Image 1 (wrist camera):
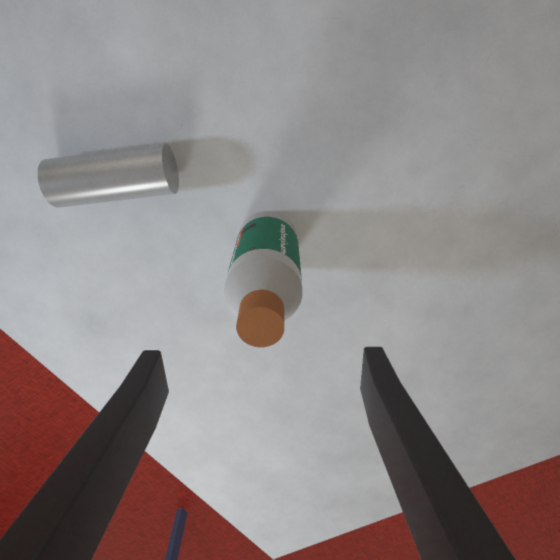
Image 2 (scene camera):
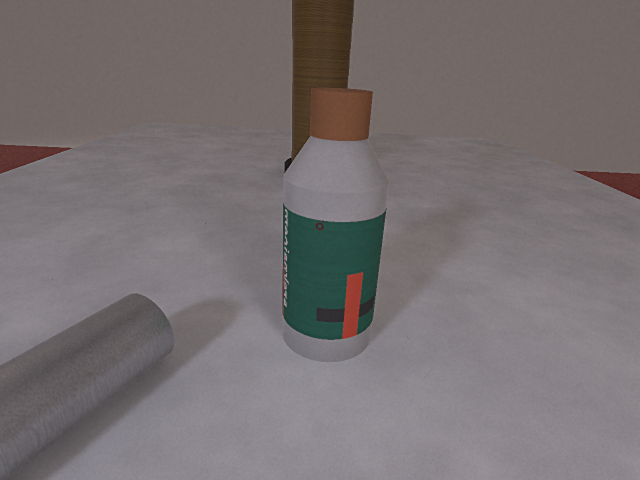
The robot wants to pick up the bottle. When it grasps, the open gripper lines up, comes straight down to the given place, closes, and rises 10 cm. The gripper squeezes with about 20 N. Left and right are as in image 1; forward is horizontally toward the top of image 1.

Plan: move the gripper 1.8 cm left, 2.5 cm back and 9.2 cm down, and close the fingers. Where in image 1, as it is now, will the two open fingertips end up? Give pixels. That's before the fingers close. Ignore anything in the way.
(180, 306) and (303, 303)

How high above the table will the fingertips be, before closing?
11.0 cm

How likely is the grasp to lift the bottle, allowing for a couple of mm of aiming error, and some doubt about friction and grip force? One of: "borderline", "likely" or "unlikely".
likely

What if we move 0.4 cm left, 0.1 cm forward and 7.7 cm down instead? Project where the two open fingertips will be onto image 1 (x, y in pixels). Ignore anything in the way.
(193, 279) and (330, 276)

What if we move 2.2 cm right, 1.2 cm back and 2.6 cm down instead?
(230, 355) and (396, 353)
